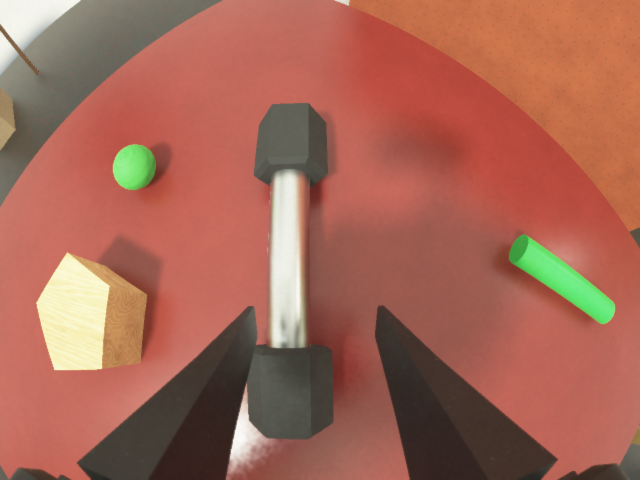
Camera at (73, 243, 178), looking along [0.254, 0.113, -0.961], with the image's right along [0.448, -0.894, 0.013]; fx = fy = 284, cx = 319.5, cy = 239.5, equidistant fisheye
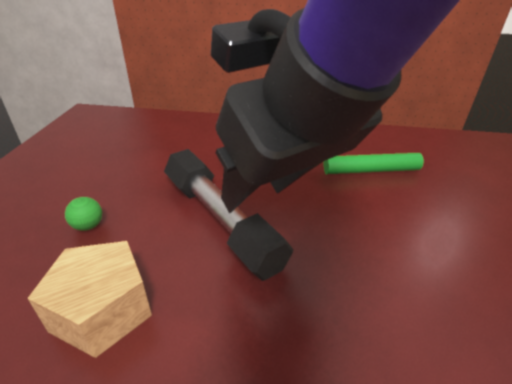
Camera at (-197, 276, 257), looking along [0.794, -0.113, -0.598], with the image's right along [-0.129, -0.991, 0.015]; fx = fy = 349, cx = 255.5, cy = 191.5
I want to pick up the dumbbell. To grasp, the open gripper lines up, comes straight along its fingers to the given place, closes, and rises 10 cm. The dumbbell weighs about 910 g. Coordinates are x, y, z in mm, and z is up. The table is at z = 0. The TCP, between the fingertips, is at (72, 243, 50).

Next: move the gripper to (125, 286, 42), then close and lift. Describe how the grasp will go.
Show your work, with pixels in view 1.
Open fingertips: (238, 192) and (338, 191)
Their height above the table: 42 mm
Way in: clear.
Between the pads: nothing. They close 6 mm short of it.
Answer: The fingers miss it, and close on air.
